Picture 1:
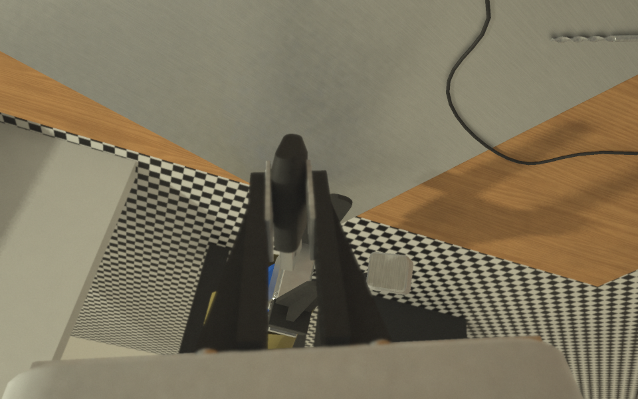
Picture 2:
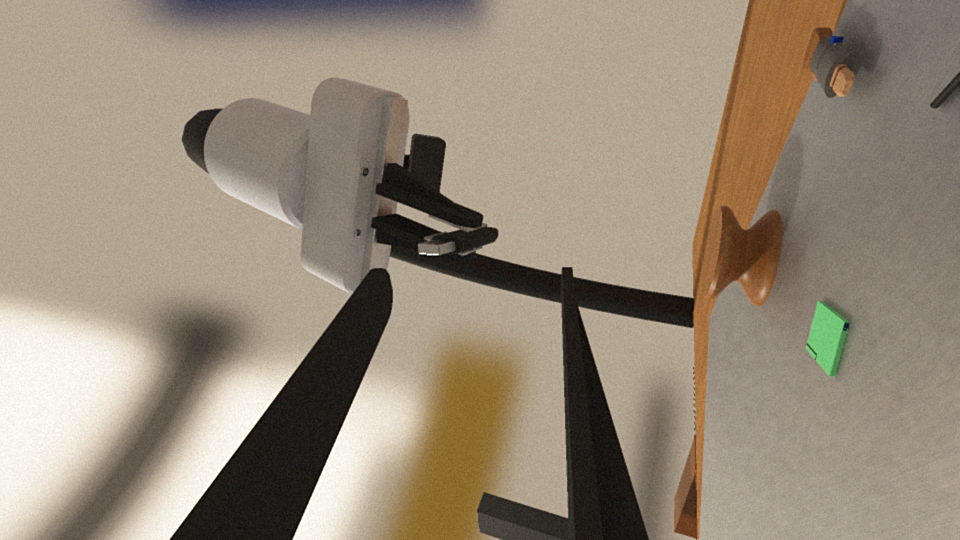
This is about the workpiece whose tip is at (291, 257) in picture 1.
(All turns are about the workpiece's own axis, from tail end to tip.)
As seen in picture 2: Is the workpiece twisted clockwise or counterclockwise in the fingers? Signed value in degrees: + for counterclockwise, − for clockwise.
+17.6
